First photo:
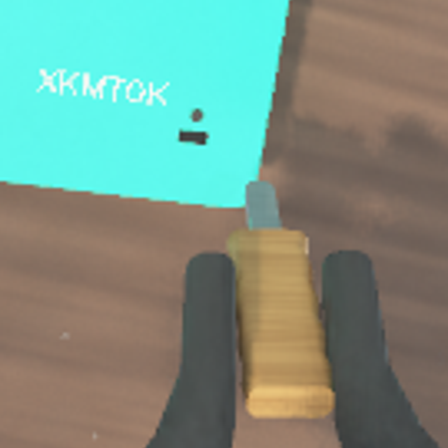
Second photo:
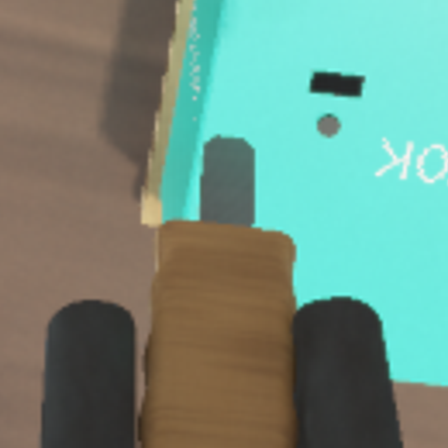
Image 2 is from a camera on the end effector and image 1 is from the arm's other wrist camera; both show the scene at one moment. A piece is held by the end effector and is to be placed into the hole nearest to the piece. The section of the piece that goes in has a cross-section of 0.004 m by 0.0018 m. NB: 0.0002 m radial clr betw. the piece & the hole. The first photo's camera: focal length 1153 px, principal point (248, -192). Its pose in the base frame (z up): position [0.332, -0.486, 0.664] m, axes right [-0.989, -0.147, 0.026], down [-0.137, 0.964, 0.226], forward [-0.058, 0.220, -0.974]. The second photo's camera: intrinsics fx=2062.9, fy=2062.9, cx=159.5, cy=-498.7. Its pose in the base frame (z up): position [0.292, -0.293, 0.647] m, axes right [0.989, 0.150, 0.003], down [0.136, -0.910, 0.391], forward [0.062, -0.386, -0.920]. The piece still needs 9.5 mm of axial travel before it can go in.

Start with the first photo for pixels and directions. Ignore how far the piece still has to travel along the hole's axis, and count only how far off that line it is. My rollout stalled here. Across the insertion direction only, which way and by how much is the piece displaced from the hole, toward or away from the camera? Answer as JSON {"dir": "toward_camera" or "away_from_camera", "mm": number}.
{"dir": "away_from_camera", "mm": 1}
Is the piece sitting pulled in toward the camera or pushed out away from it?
Pushed out away from the camera, 1 mm.
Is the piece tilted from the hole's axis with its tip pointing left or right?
Left
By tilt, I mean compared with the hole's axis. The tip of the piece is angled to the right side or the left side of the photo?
It is angled to the left side.
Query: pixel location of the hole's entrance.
(193, 137)
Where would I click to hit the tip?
(258, 183)
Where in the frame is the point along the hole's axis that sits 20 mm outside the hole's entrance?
(188, 223)
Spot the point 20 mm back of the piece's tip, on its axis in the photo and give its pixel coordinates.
(272, 281)
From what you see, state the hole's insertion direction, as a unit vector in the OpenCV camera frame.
[-0.01, -0.30, 0.95]
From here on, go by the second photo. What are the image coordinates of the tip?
(228, 141)
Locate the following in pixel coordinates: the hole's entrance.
(336, 84)
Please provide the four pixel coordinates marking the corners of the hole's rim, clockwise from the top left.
(313, 70), (364, 76), (360, 98), (308, 92)
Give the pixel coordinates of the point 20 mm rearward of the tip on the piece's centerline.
(222, 318)
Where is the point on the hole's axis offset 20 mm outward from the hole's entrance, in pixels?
(362, 243)
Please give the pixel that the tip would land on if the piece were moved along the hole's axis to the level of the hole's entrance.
(223, 71)
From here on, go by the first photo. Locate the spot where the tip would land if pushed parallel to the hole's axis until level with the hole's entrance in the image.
(256, 144)
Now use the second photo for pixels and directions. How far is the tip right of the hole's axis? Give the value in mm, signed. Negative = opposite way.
-9
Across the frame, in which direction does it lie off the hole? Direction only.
left
